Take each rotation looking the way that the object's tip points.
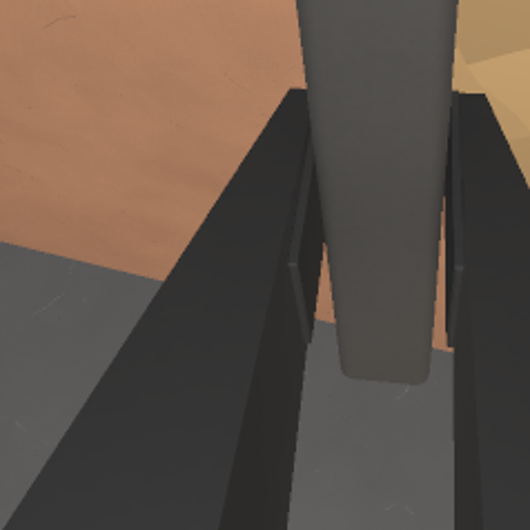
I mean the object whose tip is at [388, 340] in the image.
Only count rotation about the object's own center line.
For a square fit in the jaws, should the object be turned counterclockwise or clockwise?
counterclockwise
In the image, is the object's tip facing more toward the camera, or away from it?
away
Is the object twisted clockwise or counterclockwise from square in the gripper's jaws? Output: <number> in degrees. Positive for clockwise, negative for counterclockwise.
+4.7
